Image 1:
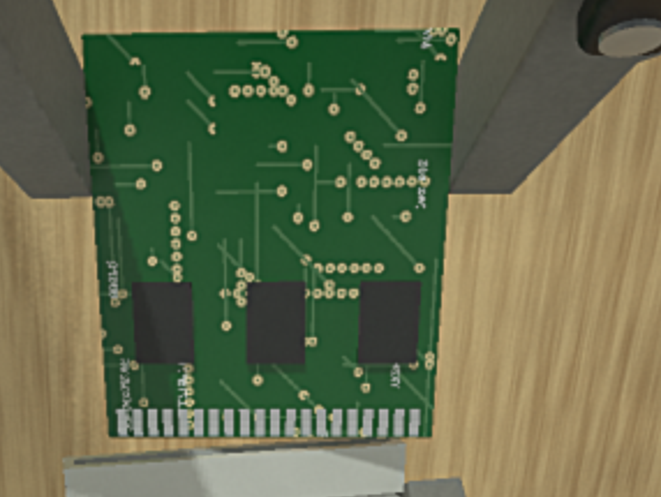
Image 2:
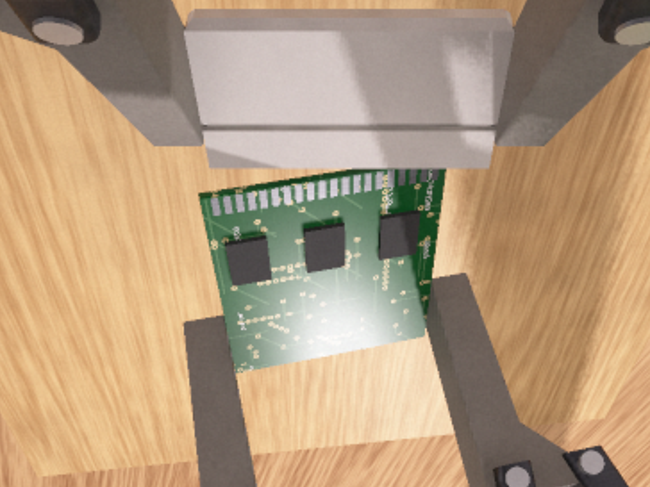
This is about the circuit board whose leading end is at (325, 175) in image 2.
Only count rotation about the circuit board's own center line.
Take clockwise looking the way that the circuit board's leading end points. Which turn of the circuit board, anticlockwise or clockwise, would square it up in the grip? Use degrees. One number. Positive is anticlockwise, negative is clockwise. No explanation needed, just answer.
1
